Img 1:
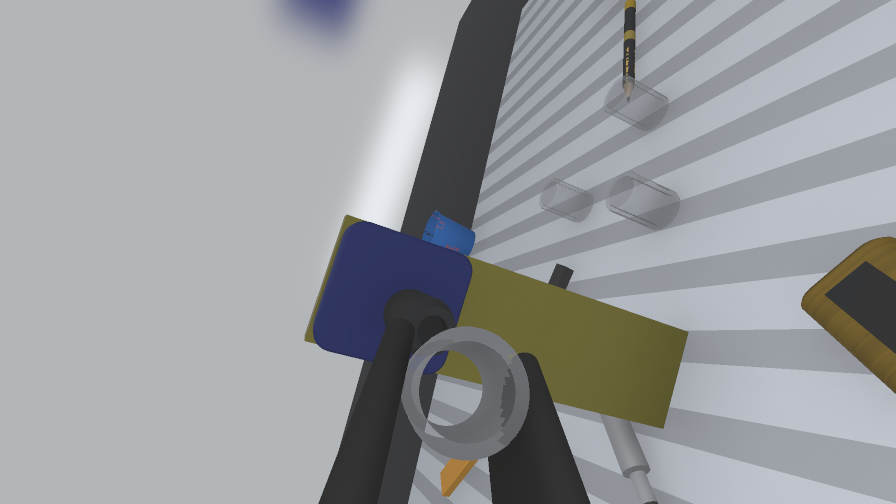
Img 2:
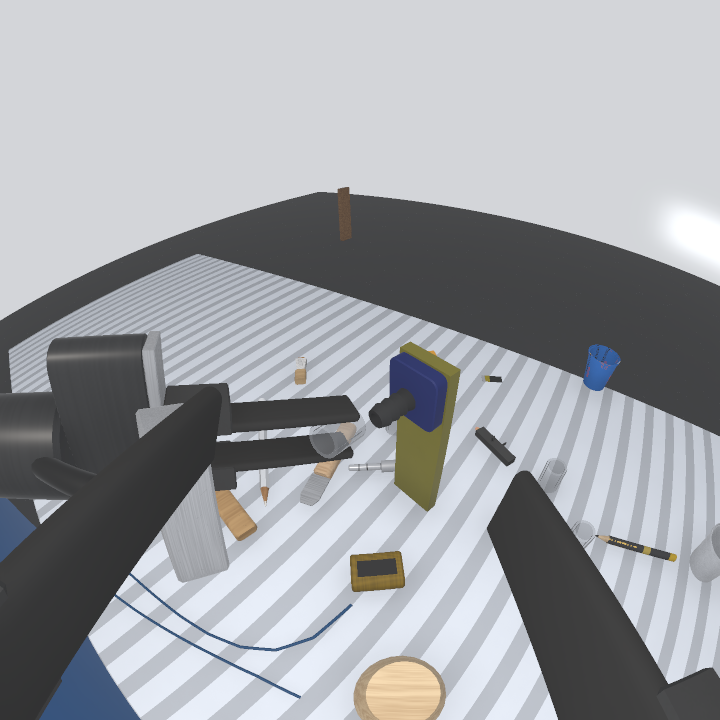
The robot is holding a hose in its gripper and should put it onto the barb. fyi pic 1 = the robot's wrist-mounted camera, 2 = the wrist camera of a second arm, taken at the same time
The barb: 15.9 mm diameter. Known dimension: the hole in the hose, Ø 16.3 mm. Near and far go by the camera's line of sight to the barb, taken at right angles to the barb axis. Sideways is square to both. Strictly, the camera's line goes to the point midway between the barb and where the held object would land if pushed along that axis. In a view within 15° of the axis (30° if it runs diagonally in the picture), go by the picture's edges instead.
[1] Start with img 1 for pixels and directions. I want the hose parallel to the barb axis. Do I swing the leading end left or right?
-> Left
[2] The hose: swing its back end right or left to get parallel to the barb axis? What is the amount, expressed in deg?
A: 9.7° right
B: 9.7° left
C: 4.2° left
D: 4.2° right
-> A
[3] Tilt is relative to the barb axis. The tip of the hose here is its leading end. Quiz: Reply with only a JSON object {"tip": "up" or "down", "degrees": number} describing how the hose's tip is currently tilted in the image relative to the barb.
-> {"tip": "down", "degrees": 17.3}
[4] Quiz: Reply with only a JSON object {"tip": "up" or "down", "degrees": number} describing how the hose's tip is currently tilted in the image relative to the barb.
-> {"tip": "down", "degrees": 17.3}
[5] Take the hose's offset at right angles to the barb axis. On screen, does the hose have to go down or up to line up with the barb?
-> Up
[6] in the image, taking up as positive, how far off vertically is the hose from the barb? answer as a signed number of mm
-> -10.8 mm
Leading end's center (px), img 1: [447, 387]
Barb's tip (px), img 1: [432, 331]
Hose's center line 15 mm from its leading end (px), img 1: [457, 388]
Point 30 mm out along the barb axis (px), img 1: [478, 363]
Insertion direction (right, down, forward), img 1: [-0.31, -0.02, 0.95]
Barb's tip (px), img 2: [375, 419]
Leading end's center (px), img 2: [351, 423]
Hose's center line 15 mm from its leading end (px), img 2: [336, 433]
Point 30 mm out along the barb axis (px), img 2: [335, 444]
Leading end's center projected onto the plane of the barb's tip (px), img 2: [364, 415]
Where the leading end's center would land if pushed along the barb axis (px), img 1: [434, 374]
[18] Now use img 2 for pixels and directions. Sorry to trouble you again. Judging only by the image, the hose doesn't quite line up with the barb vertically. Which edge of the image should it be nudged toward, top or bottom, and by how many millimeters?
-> Bottom, 5.5 mm
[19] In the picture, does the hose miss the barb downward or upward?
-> It misses upward in the picture.
